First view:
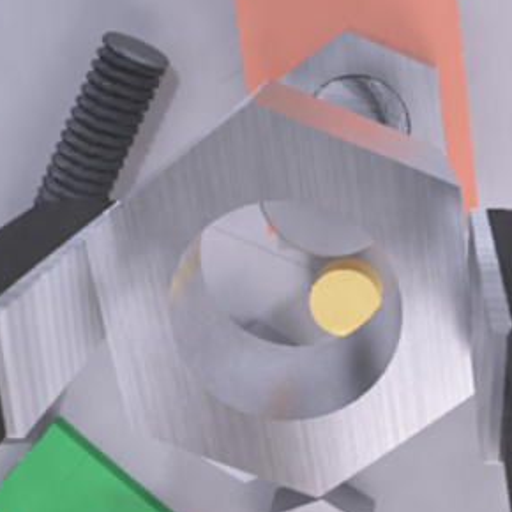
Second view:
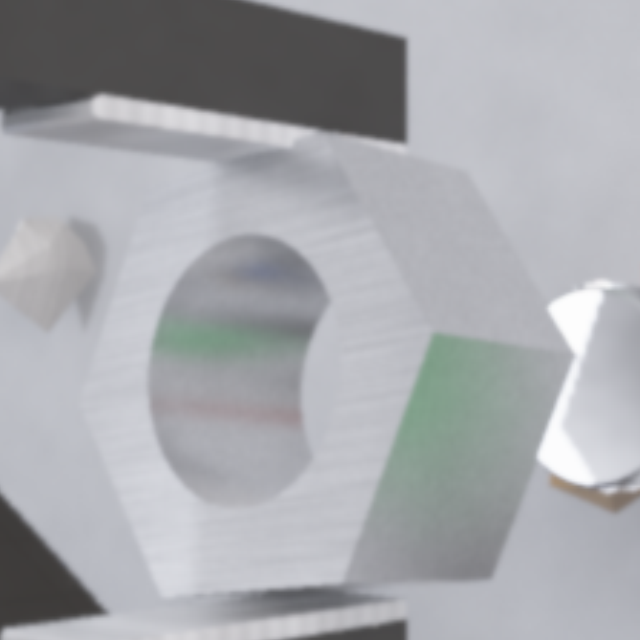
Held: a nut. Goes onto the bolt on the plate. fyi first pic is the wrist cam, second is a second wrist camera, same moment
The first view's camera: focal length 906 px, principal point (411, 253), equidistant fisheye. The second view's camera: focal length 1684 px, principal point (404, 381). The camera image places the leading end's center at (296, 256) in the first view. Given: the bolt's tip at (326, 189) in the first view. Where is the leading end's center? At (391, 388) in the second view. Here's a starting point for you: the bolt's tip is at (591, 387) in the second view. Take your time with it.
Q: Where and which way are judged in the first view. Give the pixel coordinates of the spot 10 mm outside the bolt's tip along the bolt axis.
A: (319, 205)
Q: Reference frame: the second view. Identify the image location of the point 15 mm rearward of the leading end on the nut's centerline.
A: (282, 375)
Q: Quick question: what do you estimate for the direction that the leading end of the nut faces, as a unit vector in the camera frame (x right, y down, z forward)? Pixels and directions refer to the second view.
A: [0.65, 0.08, 0.76]
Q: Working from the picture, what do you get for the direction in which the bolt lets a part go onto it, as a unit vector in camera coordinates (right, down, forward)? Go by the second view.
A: [0.65, 0.00, 0.76]
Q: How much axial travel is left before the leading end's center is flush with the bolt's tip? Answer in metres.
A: 0.035 m
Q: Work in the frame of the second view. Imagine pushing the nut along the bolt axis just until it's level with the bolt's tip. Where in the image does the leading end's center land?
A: (592, 387)
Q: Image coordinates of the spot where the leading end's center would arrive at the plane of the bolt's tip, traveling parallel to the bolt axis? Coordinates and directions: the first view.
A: (327, 190)
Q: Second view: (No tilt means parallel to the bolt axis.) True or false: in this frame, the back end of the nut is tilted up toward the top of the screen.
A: True
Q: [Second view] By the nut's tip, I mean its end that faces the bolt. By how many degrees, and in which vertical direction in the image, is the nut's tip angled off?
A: 4° down
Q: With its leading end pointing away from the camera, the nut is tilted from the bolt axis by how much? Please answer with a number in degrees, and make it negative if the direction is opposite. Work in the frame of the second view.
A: 0
